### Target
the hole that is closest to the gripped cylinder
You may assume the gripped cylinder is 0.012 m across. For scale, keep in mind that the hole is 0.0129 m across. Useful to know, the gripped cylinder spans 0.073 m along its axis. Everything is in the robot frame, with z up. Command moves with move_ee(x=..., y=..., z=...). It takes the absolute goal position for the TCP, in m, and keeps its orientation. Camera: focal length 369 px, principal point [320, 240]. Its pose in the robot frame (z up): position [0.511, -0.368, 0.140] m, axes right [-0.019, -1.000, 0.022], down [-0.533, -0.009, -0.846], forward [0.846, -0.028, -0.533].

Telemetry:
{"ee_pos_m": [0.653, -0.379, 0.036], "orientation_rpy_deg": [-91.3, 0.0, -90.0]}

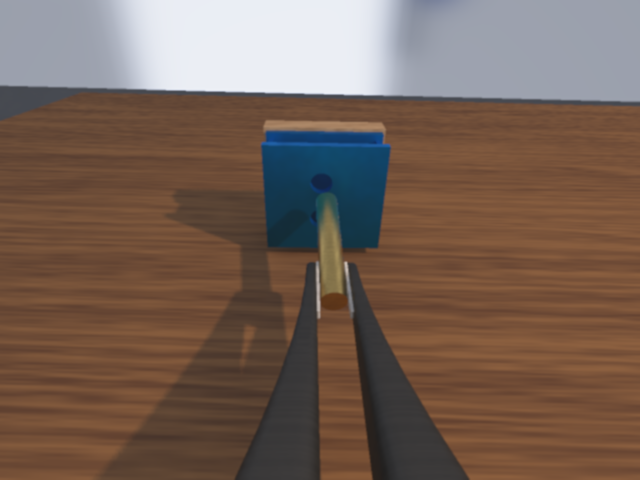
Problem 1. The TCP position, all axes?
[0.653, -0.379, 0.036]
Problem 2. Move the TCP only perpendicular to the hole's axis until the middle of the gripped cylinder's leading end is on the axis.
move_ee(x=0.653, y=-0.376, z=0.042)
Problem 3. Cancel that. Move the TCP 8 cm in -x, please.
move_ee(x=0.573, y=-0.379, z=0.036)
